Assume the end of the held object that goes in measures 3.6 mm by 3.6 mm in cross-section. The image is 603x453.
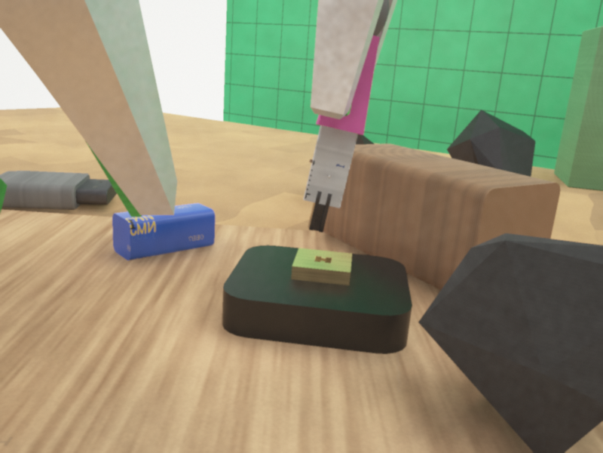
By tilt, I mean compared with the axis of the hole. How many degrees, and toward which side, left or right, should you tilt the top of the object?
9 degrees, left
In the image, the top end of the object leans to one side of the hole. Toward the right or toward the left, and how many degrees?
Toward the right, 9°
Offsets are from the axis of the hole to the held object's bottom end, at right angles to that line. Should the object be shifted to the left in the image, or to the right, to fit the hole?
It should be shifted to the right.
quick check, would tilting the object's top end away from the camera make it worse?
yes
